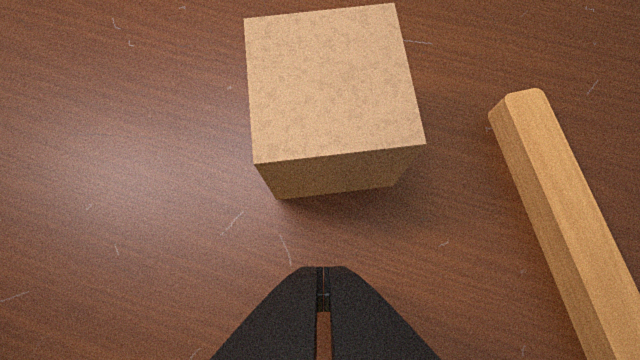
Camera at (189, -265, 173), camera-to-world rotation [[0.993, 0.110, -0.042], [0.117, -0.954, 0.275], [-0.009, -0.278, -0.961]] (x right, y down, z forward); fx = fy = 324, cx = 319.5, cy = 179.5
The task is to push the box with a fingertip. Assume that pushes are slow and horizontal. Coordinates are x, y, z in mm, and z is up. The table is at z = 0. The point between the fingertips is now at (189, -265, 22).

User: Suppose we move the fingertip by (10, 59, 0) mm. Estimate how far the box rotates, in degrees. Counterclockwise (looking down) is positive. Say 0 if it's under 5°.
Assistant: 8
